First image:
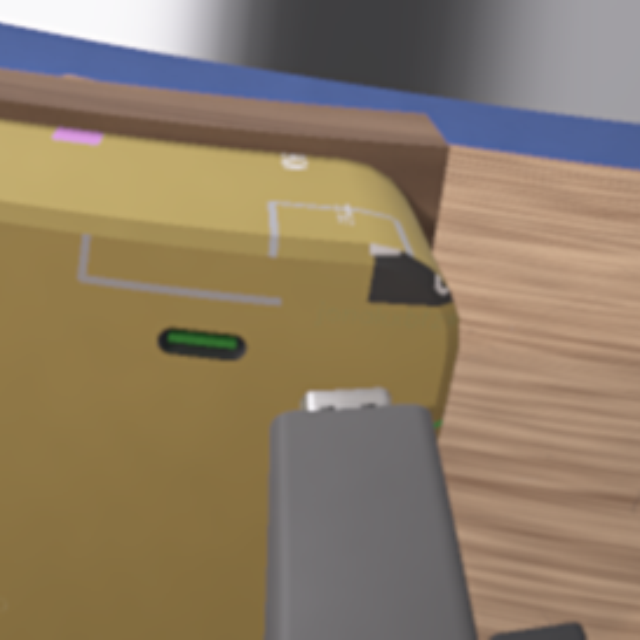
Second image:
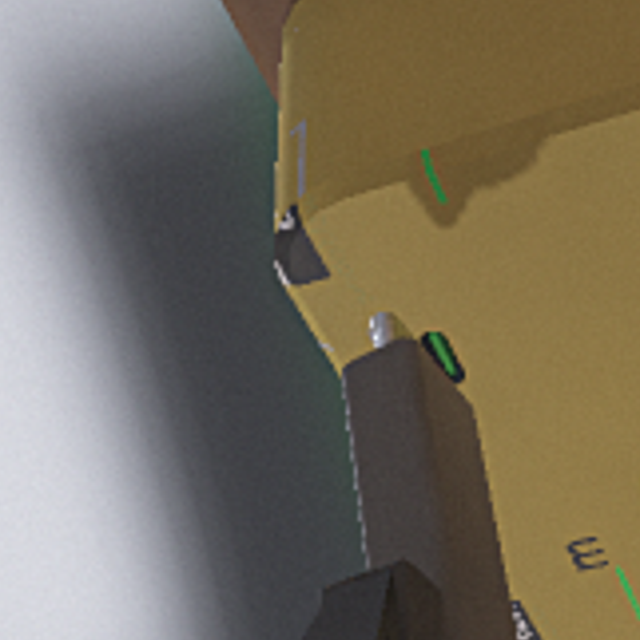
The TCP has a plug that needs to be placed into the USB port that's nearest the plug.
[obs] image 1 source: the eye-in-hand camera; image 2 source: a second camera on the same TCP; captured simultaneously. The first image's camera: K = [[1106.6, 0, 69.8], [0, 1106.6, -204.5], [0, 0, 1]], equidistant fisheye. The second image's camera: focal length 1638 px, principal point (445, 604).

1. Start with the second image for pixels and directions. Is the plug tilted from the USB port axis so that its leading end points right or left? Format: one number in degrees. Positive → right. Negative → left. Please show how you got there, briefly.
Leading end at (400, 336)
30 mm back along its center line: (439, 579)
If it were straight, that would be at (405, 587)
The difference has a component of 34.4 px right
At about 11.54 px/mm, that's 34.4 / 11.54 = 3.0 mm
Its tail end leans asin(3.0 / 30) = 6° that way, so its leading end points left
=> -6

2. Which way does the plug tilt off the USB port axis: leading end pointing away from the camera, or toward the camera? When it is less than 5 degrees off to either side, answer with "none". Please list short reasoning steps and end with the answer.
If it were straight, the plug would be seen about 46° from end-on
It's seen about 45° from end-on
Its tail end leans 46 - 45 = 1° toward the camera, so its leading end points away from the camera
=> none

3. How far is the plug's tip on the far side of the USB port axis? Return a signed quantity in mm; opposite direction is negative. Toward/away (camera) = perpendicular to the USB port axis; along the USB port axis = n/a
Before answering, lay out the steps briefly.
The second image: leading end at (400, 336), USB port at (442, 358)
The first image: leading end at (345, 399), USB port at (201, 344)
Let g be the gap along the axis, d the offset away from the second image's camera, and s the offset to the right in the second image
s ≈ -4.2 mm
In the second image it looks -2.3 mm out along the axis: 0.73 g + 0.68 d + 0.01 s = -2.3
In the first image it looks 13.6 mm across the axis (right is positive): -0.93 d - 0.37 s = 13.6
Solving: g = 9.0 mm, d = -13.0 mm
=> -13.0

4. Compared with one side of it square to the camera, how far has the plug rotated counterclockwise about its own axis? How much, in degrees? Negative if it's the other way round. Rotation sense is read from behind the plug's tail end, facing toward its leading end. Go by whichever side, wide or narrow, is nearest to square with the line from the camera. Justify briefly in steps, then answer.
Across its leading end, its midline runs from (389, 342) to (411, 331)
Square to the camera, that would run from (387, 338) to (412, 334)
So it's rolled about 24° counterclockwise
=> 24

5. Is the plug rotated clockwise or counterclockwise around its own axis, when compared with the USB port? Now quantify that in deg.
counterclockwise, 9 degrees

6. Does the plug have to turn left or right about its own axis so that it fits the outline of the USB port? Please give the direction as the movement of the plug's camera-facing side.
right
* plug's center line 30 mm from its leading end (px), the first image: (365, 623)
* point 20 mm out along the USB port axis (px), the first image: (191, 441)
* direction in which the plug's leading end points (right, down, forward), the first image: [0.17, -0.04, 0.99]
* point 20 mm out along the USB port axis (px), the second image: (448, 505)
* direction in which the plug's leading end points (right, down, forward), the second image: [-0.13, -0.80, 0.59]
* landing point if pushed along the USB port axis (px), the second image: (398, 271)
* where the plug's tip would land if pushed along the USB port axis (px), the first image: (338, 359)

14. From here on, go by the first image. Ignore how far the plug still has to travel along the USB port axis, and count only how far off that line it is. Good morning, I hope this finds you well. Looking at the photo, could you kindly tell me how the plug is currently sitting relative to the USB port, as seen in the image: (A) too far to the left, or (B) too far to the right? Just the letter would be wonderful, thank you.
B

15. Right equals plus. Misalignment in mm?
13.3 mm

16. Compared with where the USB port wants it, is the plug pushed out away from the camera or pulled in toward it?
Pushed out
